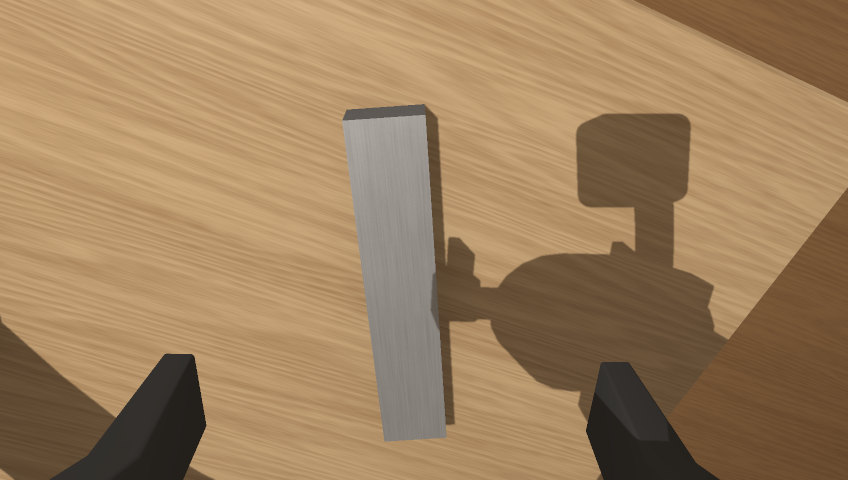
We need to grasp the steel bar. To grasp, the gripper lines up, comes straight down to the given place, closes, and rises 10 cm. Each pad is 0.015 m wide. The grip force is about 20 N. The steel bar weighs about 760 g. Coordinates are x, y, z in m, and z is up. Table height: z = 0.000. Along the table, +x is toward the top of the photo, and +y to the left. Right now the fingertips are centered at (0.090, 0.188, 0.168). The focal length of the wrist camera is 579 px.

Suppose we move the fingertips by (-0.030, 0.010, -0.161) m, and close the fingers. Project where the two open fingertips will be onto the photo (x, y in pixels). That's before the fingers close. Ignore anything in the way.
(309, 191) and (457, 195)

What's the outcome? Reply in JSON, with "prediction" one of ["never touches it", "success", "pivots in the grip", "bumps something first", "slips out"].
{"prediction": "pivots in the grip"}

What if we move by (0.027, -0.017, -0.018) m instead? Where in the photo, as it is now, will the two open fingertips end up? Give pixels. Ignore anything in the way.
(311, 194) and (682, 204)

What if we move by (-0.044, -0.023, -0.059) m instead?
(374, 370) and (594, 374)

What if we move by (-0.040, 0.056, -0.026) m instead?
(22, 451) and (301, 455)
